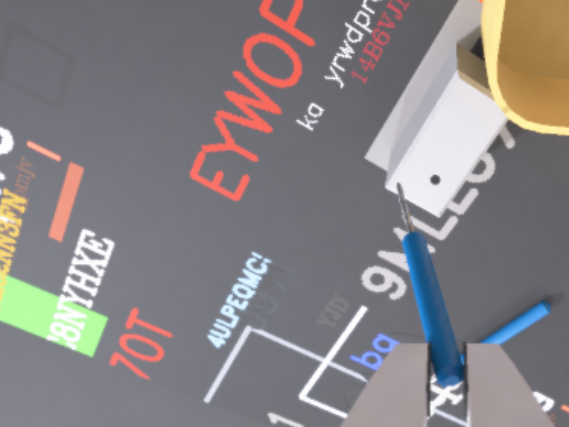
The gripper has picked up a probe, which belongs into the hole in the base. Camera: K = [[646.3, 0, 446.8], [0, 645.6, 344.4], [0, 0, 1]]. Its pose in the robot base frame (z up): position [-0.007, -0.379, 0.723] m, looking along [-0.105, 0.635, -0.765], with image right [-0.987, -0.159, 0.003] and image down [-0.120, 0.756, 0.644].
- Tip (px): (397, 182)
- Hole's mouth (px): (435, 179)
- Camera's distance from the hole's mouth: 25.2 cm
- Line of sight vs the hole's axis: 26°
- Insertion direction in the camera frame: [0.00, -0.64, 0.77]
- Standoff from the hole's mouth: 27.0 mm
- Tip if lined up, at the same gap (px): (434, 214)
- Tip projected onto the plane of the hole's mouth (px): (401, 148)
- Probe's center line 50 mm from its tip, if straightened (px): (387, 264)
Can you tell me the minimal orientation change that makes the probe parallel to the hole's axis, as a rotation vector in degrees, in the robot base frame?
[0, 10, 0]
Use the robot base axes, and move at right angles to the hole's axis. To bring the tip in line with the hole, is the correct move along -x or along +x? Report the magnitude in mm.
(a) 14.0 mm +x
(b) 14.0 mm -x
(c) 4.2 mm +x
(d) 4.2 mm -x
b
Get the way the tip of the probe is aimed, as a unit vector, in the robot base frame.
[0.18, 0.00, -0.98]
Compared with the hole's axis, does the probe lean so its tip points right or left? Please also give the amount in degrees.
Left, 10°
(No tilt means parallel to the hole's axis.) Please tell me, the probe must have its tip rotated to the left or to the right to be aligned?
To the right.
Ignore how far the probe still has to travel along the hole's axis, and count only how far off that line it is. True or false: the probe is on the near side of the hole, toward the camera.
True
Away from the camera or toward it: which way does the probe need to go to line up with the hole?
away
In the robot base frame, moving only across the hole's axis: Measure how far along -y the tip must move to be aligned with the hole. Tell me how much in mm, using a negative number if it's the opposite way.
-10.2
